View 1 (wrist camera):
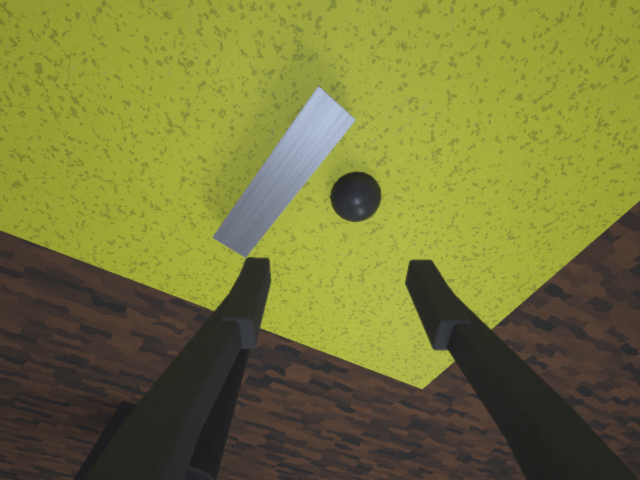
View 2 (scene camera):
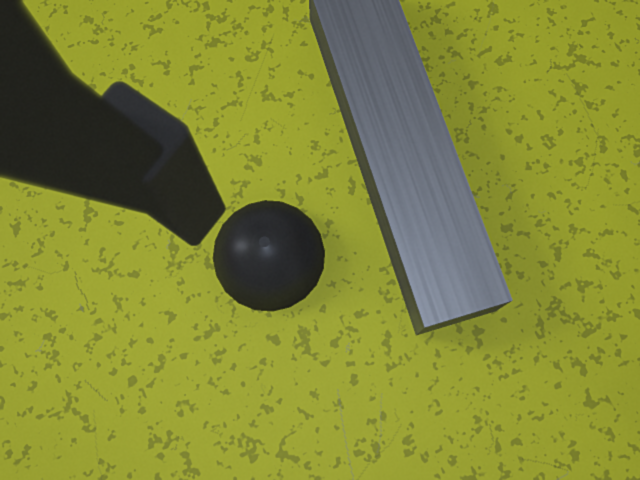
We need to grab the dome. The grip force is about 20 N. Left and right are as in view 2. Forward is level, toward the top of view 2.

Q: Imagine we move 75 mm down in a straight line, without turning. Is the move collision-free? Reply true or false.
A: true
